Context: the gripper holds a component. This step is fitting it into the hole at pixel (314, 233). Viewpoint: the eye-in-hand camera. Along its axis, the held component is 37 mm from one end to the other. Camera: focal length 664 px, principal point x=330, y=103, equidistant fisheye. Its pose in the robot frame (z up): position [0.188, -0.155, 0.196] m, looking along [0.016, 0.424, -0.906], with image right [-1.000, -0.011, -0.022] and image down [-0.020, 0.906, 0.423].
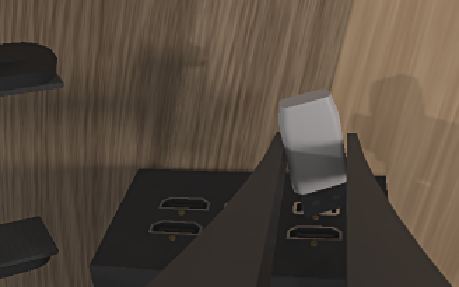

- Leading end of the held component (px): x=325, y=207
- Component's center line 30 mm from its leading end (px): x=308, y=119
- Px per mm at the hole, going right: 3.4
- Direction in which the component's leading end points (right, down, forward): [0.15, 0.88, 0.44]
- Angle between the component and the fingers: 88°

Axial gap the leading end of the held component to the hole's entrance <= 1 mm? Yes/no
No
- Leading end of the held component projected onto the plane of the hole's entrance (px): x=325, y=224
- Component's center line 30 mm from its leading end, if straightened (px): x=326, y=117

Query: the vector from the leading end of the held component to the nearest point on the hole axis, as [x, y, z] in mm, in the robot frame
[3.2, 0.0, 4.7]

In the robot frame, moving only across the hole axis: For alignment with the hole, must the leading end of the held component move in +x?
Yes

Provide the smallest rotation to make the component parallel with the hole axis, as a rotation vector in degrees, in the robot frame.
[2, 0, -9]

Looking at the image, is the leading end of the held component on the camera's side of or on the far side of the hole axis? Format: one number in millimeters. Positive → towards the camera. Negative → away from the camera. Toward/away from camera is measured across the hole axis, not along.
-4.5

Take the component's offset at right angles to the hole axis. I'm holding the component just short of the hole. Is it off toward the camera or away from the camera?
It's off away from the camera.

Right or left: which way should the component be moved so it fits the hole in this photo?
left

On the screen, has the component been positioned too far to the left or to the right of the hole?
It has been positioned too far to the right.

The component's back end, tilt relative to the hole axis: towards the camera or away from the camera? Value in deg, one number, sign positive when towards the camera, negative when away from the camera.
2

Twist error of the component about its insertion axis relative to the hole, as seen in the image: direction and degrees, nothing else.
counterclockwise 17°

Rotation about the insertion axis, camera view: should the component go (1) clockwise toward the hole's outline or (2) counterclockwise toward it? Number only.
1

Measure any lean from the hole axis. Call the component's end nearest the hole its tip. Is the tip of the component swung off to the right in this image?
Yes.
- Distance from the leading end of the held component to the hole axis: 5.6 mm
